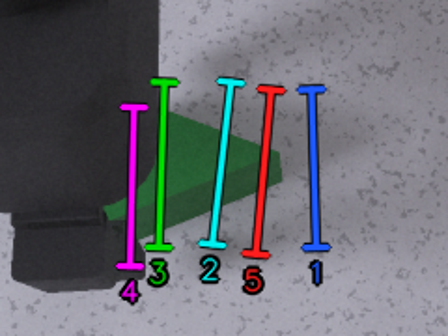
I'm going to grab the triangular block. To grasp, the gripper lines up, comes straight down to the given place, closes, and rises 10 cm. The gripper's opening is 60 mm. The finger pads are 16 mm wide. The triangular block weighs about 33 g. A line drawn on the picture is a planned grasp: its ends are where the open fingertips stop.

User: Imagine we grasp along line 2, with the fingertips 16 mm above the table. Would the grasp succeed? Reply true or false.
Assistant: true
